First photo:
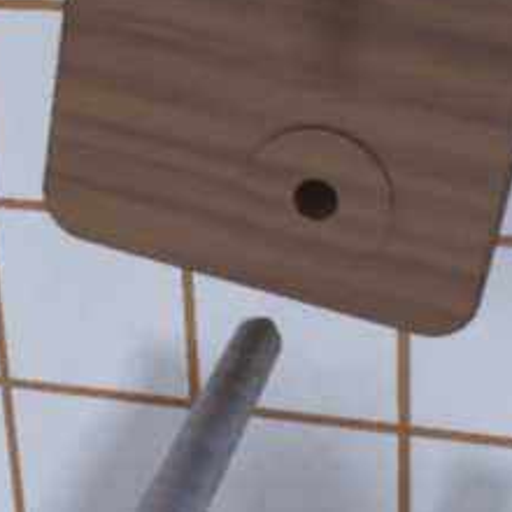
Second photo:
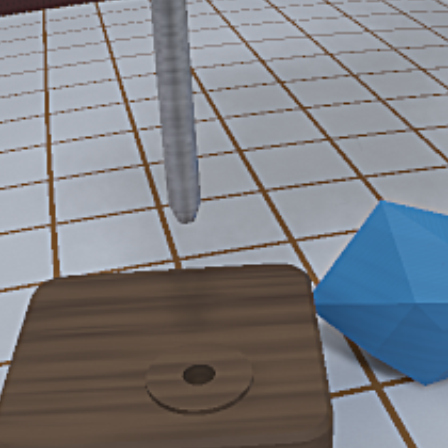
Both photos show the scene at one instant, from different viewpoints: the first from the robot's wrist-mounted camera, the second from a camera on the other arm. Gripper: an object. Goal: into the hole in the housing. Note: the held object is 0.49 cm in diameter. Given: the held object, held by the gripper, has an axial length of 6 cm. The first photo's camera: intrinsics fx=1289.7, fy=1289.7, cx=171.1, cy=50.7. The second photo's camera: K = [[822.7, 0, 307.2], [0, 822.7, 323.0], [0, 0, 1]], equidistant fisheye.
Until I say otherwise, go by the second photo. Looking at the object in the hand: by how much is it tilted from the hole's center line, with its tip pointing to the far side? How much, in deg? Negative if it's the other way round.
-5
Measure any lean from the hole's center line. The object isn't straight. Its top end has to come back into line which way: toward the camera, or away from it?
toward
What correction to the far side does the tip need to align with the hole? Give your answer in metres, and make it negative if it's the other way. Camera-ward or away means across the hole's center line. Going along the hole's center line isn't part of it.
0.0004
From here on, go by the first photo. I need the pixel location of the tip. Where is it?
(264, 327)
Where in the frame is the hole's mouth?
(315, 199)
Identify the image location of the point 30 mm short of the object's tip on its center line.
(180, 493)
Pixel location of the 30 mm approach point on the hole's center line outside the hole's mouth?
(258, 325)
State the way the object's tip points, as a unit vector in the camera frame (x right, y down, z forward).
[0.28, -0.23, 0.93]
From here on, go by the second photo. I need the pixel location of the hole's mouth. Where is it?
(198, 374)
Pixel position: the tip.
(186, 220)
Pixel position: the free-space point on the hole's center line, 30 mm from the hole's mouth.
(182, 216)
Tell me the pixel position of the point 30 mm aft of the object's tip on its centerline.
(169, 18)
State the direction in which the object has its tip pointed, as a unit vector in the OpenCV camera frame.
[0.02, 0.86, 0.51]
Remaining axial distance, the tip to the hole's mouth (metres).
0.0296 m
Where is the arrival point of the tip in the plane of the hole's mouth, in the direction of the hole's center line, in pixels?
(202, 375)
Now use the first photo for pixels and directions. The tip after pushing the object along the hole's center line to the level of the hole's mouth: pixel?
(319, 203)
